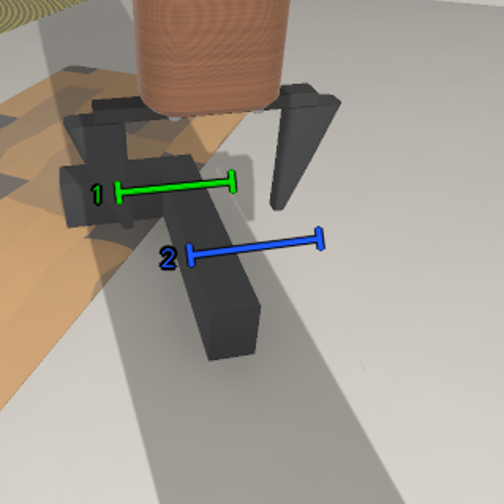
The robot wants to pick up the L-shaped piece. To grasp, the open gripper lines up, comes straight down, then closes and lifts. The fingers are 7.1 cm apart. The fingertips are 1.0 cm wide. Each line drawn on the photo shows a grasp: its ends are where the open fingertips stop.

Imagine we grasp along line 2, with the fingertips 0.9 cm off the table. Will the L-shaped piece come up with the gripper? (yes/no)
no
